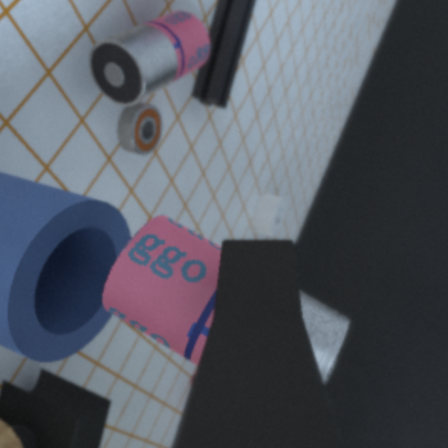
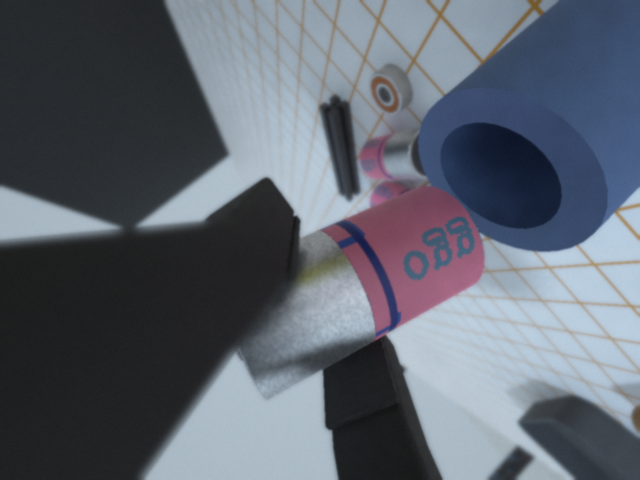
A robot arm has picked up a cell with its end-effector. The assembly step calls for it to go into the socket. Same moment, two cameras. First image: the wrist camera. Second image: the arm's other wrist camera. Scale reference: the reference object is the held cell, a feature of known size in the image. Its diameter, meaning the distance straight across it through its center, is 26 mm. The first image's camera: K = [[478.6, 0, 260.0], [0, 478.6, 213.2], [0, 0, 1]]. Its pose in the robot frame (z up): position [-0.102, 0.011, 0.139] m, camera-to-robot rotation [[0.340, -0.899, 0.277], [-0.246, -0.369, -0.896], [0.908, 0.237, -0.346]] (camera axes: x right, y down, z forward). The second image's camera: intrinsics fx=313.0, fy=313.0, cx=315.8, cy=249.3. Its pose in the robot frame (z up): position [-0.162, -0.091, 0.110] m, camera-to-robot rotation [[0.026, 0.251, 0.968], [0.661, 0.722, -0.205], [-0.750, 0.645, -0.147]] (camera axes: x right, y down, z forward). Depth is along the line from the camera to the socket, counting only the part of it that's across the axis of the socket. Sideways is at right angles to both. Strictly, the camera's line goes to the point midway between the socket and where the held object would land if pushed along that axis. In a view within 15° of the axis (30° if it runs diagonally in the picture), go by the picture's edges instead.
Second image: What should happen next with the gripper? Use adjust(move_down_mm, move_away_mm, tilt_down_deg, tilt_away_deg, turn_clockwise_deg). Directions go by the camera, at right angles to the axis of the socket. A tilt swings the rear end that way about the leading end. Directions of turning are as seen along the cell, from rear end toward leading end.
adjust(-1.5, -8.7, 14, 10, 0)
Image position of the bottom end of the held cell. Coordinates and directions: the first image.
[137, 261]
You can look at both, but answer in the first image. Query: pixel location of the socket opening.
[79, 280]
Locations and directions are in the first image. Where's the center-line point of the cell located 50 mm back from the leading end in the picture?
[322, 370]
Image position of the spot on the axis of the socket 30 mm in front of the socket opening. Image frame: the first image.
[182, 318]
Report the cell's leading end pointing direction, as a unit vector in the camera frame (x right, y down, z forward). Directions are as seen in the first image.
[-0.87, -0.47, 0.16]
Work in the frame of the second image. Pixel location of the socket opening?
[492, 179]
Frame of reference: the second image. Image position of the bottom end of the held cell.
[438, 238]
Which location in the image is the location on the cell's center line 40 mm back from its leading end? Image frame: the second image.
[284, 313]
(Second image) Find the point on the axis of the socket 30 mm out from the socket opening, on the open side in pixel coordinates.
[393, 270]
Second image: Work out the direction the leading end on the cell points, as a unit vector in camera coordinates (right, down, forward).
[0.88, -0.39, 0.25]
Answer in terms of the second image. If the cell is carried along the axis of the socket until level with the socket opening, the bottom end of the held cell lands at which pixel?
[479, 201]
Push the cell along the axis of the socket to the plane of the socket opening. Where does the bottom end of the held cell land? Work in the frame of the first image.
[91, 246]
